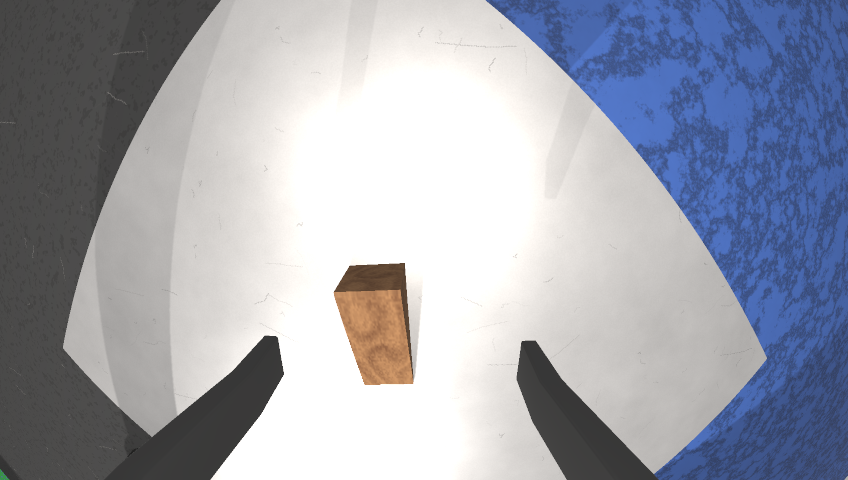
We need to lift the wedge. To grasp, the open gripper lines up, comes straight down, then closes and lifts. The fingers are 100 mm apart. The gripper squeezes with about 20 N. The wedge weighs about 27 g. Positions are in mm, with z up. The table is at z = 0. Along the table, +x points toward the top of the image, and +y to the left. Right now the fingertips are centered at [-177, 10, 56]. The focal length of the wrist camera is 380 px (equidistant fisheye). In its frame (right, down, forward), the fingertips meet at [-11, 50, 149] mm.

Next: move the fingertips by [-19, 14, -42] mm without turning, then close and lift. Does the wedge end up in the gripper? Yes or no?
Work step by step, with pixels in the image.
Open fingertips: [287, 345] and [471, 350]
Their height above the table: 14 mm
Way in: clear.
The fingers overlap it by 9 mm from their tips.
Width at the pads: 28 mm
Once gripped, the pads press on it head-on.
Weight: about 27 g
Center of mass: [378, 320], 15 mm horizontally from the middle of where it's gripped
The pads can hold that.
Answer: Yes

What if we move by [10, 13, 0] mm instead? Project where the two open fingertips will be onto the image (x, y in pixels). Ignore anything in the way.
[249, 333] and [489, 341]

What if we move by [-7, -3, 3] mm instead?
[288, 374] and [526, 378]

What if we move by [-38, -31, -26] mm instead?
[365, 394] and [555, 391]

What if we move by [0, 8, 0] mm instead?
[265, 355] and [501, 362]

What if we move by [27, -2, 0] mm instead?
[276, 298] and [530, 301]

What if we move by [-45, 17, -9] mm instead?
[271, 418] and [469, 428]

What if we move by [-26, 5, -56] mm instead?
[311, 344] and [484, 348]
